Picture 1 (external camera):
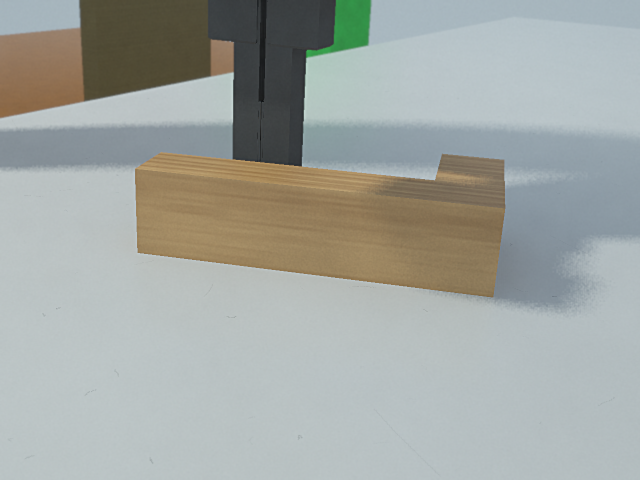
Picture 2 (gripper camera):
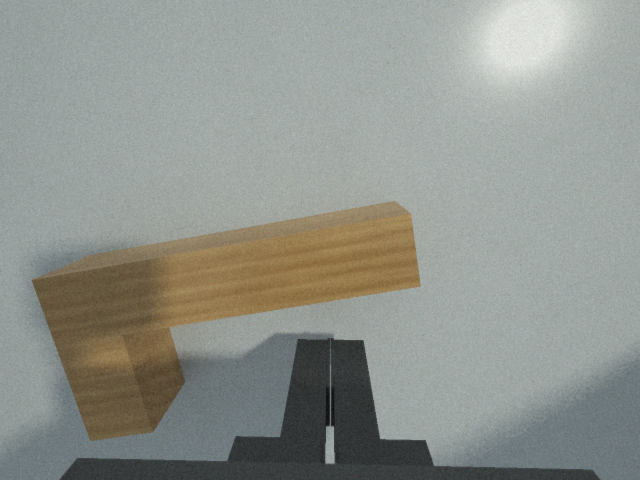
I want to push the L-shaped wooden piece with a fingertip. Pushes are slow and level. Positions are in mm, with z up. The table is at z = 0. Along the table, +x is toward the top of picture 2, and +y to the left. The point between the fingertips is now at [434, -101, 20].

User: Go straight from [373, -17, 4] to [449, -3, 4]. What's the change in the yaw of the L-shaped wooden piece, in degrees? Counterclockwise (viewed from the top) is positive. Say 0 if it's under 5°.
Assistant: -27
